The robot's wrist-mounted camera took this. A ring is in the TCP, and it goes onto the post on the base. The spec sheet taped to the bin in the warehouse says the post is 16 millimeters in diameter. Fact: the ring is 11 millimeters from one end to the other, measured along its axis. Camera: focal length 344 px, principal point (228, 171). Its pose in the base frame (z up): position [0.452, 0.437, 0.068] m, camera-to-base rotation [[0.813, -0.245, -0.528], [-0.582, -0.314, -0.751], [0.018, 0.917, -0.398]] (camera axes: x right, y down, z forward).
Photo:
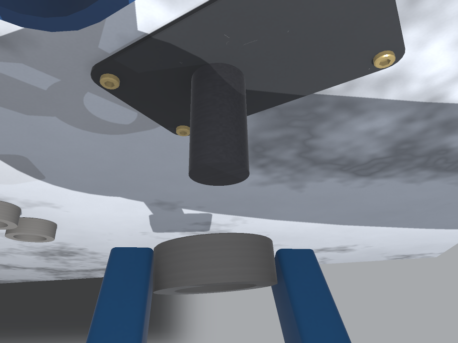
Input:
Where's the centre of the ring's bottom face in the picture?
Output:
(213, 246)

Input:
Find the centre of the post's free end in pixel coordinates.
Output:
(219, 175)

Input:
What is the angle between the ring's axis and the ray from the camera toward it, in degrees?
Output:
79

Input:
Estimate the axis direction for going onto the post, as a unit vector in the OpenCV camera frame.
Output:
[-0.02, -0.92, 0.40]

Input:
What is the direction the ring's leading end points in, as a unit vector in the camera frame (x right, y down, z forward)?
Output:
[-0.07, -0.92, 0.39]

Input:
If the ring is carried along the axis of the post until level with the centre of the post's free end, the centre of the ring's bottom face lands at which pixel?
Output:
(213, 187)

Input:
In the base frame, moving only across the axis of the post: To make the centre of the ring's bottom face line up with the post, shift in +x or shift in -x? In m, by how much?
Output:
0.0067 m +x

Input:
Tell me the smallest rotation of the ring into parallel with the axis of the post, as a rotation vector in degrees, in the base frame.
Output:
[-2, -2, 0]

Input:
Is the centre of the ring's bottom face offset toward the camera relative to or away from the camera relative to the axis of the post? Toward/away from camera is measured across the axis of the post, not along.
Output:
Away

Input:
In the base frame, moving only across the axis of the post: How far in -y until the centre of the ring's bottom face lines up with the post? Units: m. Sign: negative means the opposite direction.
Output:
-0.0063

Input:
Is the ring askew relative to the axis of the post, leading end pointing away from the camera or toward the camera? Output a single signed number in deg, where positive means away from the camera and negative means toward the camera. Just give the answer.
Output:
0

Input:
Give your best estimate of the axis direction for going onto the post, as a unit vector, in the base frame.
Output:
[0.00, 0.00, -1.00]

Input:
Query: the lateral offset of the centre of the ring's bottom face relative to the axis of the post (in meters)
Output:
0.0092

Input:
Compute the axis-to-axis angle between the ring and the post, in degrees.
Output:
3
